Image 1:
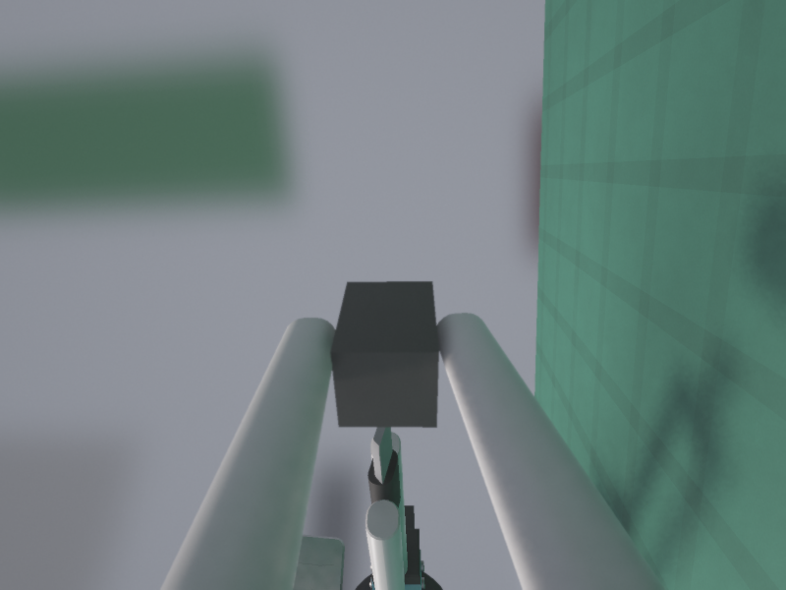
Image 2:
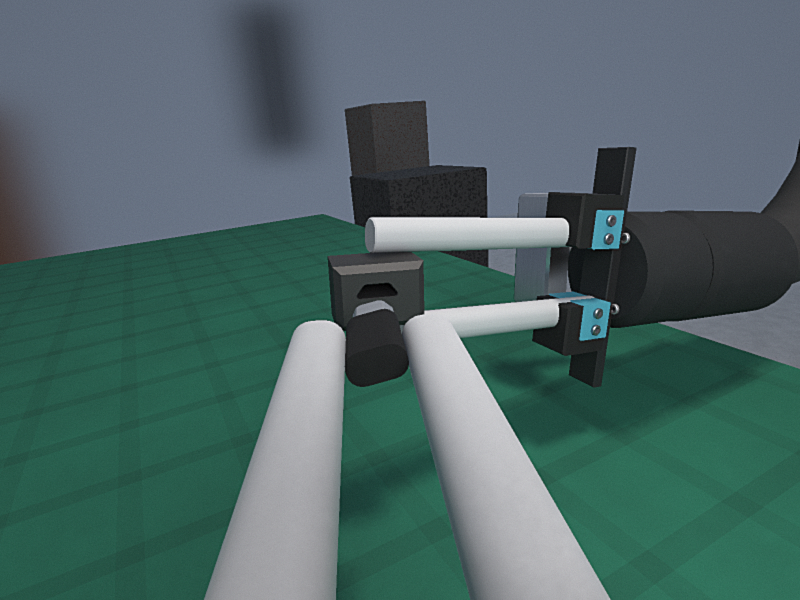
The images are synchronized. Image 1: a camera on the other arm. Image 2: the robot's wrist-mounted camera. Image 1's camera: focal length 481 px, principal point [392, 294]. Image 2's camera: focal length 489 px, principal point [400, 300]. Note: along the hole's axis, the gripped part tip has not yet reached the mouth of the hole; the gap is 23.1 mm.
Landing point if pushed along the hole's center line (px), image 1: [376, 372]
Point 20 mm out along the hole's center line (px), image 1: [383, 439]

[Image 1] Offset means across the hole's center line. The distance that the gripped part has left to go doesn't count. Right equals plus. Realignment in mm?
0.9 mm

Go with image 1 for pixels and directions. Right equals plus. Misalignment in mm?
-0.9 mm
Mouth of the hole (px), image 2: [377, 290]

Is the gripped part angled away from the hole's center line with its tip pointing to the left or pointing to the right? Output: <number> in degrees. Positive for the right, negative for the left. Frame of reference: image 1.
-2

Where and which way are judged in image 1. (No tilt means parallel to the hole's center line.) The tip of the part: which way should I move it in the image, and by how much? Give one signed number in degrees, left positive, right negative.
-2°
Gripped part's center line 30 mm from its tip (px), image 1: [385, 486]
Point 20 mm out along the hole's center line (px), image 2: [388, 306]

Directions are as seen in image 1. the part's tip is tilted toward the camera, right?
yes

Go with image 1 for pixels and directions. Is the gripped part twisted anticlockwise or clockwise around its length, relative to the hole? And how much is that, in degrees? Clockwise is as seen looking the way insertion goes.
Anticlockwise, 13°
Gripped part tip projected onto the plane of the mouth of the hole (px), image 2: [359, 288]
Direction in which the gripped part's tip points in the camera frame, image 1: [-0.04, -0.80, -0.60]
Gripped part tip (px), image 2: [370, 306]
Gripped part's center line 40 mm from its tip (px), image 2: [376, 361]
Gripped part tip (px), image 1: [379, 431]

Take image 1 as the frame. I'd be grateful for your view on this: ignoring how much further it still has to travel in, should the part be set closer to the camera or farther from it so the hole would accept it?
closer
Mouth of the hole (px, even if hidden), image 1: [380, 386]

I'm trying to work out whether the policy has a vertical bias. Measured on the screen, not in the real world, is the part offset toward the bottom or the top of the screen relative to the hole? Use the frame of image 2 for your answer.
Top
